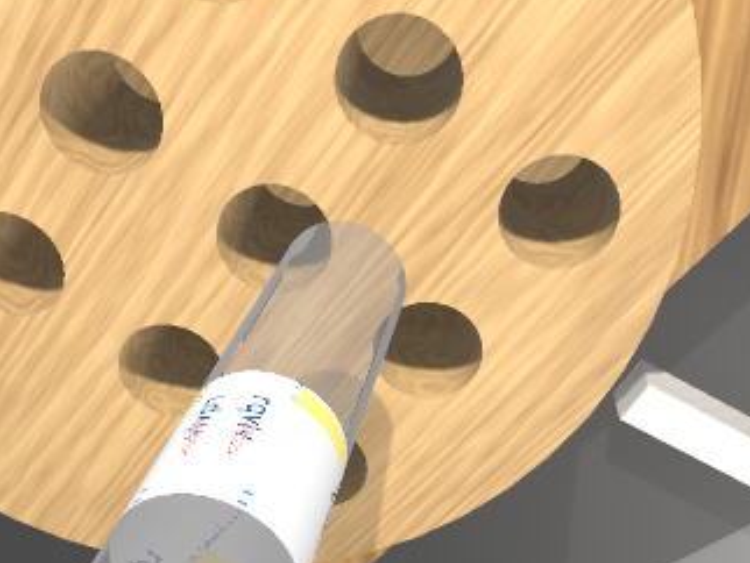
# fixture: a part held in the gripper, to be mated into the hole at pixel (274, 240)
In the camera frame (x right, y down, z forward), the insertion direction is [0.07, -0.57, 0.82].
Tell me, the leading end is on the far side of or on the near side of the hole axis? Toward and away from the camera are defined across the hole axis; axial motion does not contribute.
Near side
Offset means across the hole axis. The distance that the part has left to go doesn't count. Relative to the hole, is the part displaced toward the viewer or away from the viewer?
Toward the viewer
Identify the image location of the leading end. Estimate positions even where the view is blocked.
(344, 279)
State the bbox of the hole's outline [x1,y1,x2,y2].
[216, 183, 332, 293]
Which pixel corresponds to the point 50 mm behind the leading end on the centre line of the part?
(286, 400)
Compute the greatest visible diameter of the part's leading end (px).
114 px
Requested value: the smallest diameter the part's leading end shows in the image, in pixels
101 px
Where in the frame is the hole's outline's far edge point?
(261, 290)
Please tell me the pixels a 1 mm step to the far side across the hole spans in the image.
3.9
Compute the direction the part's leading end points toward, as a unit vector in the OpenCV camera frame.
[0.18, -0.55, 0.81]
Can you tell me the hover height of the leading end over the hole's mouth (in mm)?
26.4 mm
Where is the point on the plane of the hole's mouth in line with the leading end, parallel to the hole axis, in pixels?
(354, 230)
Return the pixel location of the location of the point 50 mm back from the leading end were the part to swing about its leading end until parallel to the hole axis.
(320, 405)
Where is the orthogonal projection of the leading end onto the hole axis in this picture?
(256, 289)
